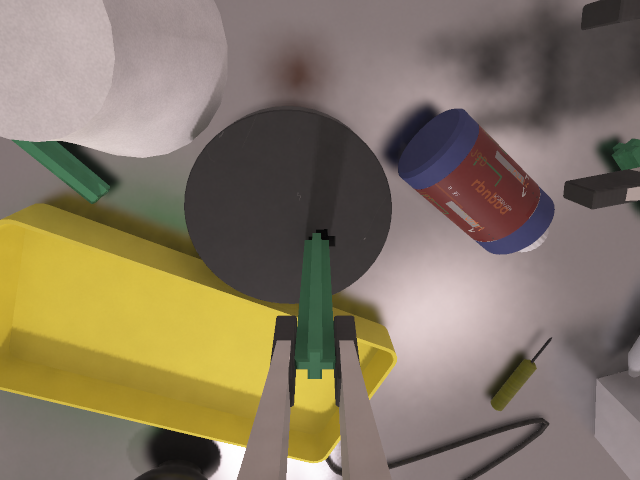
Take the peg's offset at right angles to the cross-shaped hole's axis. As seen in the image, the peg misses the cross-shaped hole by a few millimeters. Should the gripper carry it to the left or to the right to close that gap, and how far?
To the right, 3 mm

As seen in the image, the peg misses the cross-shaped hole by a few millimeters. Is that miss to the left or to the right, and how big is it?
To the left, 3 mm

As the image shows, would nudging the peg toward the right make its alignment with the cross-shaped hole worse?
No

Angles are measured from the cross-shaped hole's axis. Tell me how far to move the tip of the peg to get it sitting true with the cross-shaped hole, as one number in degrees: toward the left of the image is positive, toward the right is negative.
3°

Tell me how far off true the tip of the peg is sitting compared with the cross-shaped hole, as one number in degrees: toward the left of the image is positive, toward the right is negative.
-3°

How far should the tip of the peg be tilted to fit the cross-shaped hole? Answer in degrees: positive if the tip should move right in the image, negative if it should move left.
-3°
